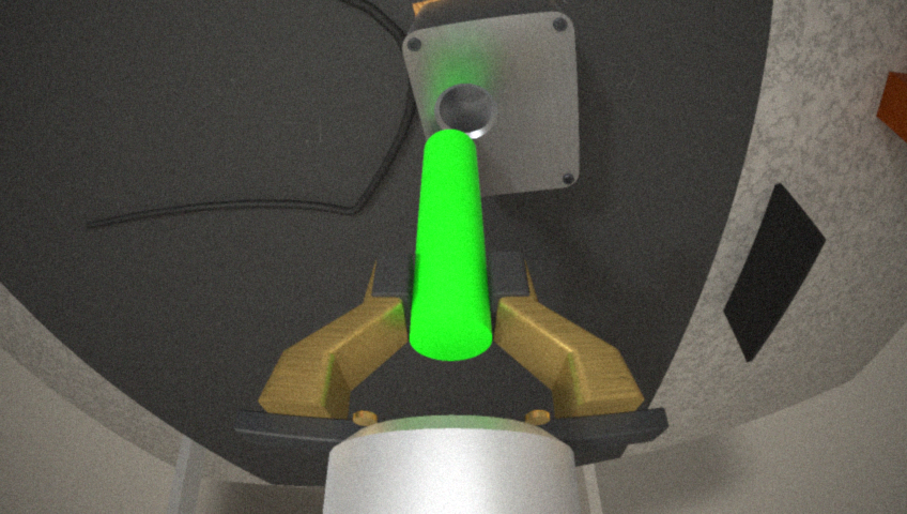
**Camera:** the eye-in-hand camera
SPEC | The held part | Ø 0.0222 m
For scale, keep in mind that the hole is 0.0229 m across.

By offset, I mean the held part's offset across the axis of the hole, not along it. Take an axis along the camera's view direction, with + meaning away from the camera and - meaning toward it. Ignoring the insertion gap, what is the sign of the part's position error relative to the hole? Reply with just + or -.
+
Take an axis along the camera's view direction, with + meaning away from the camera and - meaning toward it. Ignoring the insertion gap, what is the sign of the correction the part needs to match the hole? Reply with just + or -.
-
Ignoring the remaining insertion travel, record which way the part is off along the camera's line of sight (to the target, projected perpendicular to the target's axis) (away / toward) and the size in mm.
Away, 15.0 mm
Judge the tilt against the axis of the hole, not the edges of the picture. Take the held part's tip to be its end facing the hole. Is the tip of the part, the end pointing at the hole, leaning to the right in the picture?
No
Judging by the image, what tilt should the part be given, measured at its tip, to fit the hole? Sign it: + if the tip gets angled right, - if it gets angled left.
3°
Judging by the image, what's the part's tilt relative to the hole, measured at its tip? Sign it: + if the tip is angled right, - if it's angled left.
-3°
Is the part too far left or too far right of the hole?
left
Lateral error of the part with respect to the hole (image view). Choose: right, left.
Left
